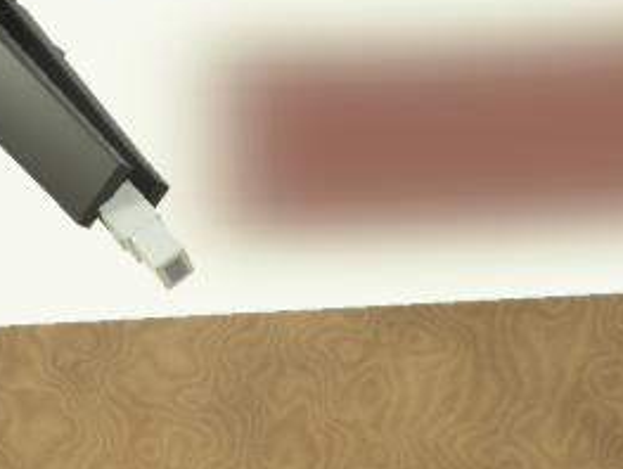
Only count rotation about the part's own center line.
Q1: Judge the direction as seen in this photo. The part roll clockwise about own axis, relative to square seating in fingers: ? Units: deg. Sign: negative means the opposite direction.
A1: 26
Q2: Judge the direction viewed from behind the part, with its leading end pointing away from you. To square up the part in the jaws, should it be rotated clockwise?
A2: Yes
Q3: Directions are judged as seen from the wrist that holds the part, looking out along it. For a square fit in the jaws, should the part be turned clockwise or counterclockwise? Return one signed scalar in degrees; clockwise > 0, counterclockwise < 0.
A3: 26
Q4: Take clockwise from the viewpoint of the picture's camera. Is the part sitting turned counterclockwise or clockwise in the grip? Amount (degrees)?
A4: 26° clockwise
